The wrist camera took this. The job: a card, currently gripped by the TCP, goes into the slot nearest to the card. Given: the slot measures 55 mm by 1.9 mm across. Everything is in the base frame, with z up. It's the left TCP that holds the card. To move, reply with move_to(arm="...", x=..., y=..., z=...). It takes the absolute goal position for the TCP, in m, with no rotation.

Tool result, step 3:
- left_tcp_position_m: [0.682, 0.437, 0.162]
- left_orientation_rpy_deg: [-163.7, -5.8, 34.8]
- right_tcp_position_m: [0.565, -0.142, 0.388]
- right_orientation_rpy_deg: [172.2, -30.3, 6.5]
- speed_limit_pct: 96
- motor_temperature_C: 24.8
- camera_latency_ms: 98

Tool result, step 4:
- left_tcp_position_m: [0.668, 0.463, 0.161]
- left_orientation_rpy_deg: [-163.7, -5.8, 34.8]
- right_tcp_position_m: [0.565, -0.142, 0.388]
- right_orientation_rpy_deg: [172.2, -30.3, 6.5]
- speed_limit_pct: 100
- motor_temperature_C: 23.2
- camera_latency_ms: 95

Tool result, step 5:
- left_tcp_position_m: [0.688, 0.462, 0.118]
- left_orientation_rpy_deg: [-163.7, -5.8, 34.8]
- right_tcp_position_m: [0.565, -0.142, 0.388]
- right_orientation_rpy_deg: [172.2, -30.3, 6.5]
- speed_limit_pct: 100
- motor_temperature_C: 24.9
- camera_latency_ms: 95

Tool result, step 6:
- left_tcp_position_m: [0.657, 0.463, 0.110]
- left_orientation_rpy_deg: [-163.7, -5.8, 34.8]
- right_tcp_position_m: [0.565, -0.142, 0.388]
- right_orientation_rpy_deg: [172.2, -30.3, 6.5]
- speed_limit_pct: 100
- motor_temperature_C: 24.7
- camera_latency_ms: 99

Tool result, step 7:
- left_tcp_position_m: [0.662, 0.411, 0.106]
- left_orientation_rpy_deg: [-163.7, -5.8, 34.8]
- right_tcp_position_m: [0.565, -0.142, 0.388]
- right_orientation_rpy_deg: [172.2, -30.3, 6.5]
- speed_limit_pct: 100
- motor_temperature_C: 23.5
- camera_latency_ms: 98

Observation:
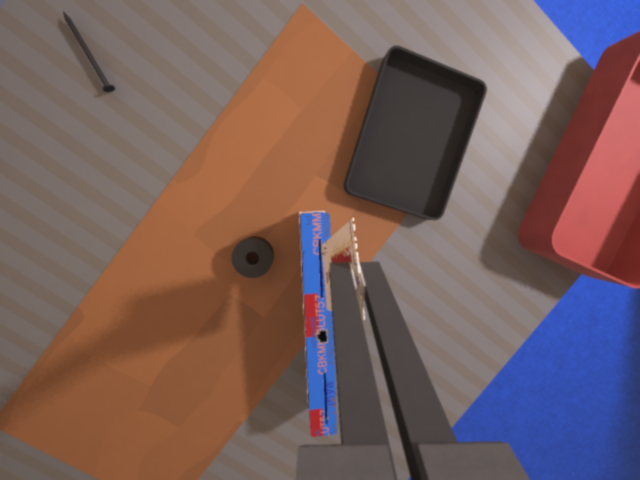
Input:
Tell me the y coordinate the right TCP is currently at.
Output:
-0.142 m
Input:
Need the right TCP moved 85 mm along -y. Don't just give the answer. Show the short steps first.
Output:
Now at [0.565, -0.142, 0.388]
Move by [0.000, -0.085, 0.000]
x: 0.565 + 0.000 = 0.565
y: -0.142 - 0.085 = -0.227
z: 0.388 + 0.000 = 0.388
Answer: move_to(arm="right", x=0.565, y=-0.227, z=0.388)
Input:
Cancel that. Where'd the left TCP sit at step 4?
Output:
[0.668, 0.463, 0.161]
